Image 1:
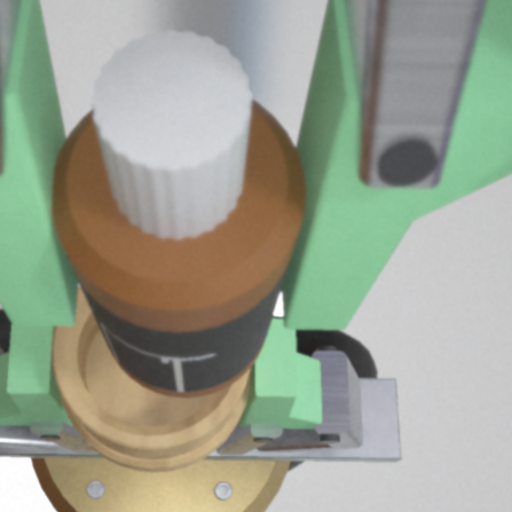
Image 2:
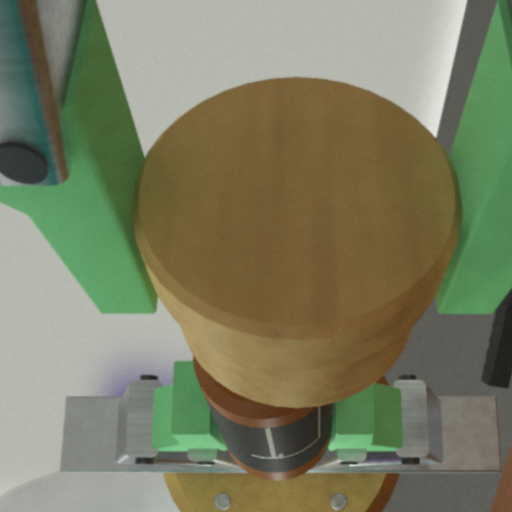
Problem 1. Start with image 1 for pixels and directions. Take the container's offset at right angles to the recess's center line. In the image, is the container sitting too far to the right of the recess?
Yes
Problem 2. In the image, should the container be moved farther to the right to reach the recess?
No
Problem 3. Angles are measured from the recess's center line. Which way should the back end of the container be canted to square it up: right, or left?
It should be canted right.
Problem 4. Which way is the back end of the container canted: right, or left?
It's canted left.
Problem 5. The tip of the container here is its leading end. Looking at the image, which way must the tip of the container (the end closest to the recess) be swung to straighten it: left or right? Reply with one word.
left
